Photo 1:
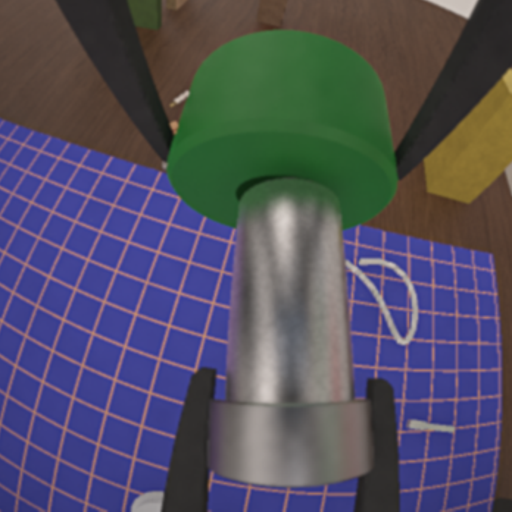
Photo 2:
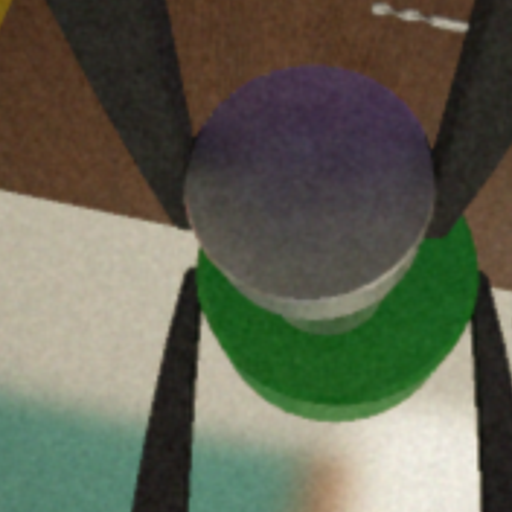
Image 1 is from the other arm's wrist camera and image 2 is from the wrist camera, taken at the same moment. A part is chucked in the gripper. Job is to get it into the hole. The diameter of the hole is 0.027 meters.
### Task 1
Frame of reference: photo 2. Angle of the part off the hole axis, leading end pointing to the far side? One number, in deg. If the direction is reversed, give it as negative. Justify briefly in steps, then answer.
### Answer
Leading end at (326, 276)
50 mm back along its center line: (315, 211)
If it were straight, that would be at (329, 168)
The difference has a component of 42.6 px to the near side
At about 5.85 px/mm, that's 42.6 / 5.85 = 7.3 mm
Its rear end leans asin(7.3 / 50) = 8° that way, so its leading end points to the far side
Answer: 8

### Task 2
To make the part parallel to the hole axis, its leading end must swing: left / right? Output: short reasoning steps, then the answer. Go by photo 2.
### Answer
Leading end at (326, 276)
50 mm back along its center line: (315, 211)
If it were straight, that would be at (329, 168)
The difference has a component of 12.3 px left
At about 6.57 px/mm, that's 12.3 / 6.57 = 1.9 mm
Its rear end leans asin(1.9 / 50) = 2° that way, so its leading end points right
Answer: Left

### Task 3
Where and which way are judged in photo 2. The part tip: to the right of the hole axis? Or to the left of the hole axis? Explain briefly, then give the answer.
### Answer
Leading end at (326, 276), hole at (336, 261)
Gap along the axis ≈ 3.7 mm
Pushed straight in, it lands at (326, 282)
Its miss has a component of 8.5 px left
Scale that way ≈ 4.34 px/mm
Offset = 8.5 / 4.34 = 2.0 mm
Answer: Left

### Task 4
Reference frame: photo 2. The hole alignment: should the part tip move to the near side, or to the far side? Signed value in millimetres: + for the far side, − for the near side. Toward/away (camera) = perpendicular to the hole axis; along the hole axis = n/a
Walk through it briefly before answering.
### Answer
Photo 2: leading end at (326, 276), hole at (336, 261)
Photo 1: leading end at (289, 203), hole at (282, 198)
Let g be the gap along the axis, d the offset away from photo 2's camera, and s the offset to the right in photo 2
s ≈ -2.0 mm
In photo 2 it looks -3.5 mm out along the axis: 0.36 g + 0.93 d + 0.02 s = -3.5
In photo 1 it looks 1.1 mm out along the axis: 0.9 g + 0.44 d - 0.02 s = 1.1
Solving: g = 3.7 mm, d = -5.2 mm
Answer: 5.2
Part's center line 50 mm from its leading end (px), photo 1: (290, 399)
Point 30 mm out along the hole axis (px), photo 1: (275, 303)
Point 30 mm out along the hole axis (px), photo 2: (339, 205)
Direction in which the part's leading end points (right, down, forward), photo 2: [0.01, 0.28, 0.96]
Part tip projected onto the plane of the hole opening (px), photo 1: (290, 191)

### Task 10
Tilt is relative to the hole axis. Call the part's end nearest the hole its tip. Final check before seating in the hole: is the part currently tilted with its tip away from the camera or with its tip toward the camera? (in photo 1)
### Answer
It is tilted with its tip 8° away from the camera.

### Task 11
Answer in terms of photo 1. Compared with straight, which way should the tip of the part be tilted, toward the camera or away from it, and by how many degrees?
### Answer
Toward the camera, 8°

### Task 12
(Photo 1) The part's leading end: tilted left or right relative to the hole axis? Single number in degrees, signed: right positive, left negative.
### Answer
-3
